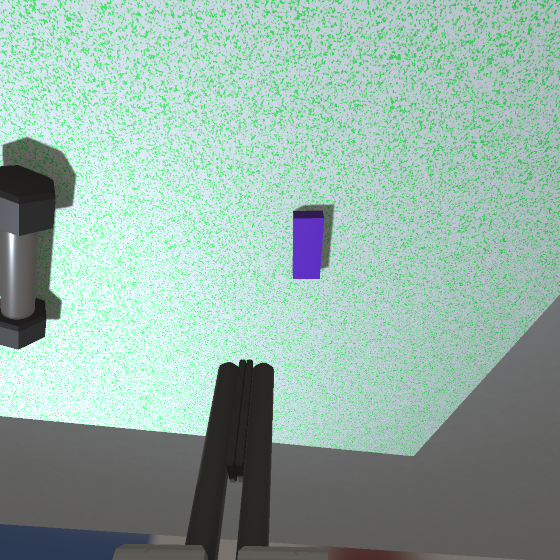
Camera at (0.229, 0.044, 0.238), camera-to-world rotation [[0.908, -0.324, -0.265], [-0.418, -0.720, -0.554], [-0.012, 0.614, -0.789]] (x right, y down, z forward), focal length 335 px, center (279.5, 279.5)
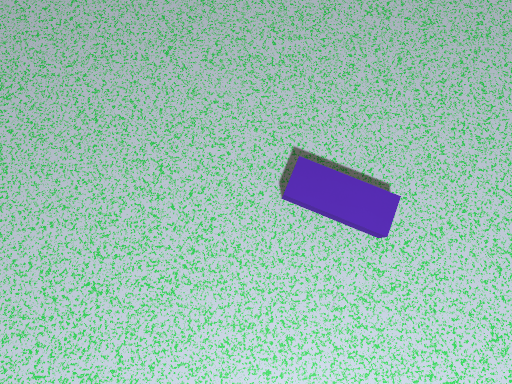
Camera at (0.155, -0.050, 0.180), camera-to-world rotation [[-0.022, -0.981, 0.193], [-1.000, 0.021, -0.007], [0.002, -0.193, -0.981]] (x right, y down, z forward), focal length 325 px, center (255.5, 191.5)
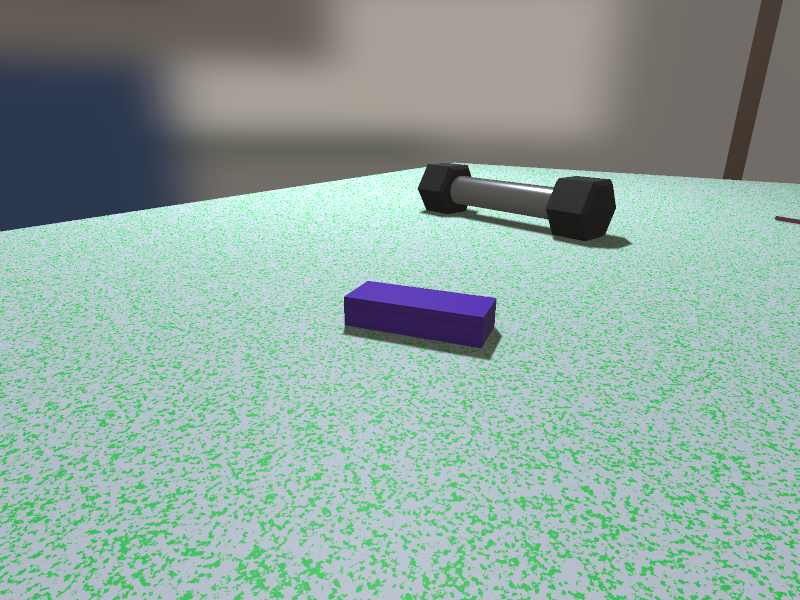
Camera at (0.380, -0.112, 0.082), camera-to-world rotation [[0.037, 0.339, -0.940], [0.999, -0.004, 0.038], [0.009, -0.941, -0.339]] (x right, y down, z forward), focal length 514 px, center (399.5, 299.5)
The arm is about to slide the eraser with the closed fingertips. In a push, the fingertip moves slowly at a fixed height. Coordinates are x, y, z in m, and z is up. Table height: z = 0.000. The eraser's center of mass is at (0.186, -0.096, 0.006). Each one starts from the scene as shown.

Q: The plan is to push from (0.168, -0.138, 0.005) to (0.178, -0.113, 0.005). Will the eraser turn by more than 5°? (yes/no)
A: no

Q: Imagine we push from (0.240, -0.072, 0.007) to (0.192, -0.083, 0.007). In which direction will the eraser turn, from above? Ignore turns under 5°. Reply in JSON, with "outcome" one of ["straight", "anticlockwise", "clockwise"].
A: {"outcome": "anticlockwise"}

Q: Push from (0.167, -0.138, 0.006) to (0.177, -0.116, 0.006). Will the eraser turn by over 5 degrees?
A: No.

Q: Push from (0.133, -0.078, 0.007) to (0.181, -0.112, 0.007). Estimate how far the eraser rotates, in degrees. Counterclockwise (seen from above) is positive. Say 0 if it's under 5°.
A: 36

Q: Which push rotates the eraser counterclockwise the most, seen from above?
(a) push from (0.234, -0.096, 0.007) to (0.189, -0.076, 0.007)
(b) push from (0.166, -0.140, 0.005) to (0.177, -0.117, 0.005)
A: (a)

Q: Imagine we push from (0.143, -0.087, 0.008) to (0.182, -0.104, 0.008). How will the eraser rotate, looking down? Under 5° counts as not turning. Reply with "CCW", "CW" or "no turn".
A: CCW

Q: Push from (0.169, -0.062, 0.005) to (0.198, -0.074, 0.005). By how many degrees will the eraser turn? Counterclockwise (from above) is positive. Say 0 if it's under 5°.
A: -31

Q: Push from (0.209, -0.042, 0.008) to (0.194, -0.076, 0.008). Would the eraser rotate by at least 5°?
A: No
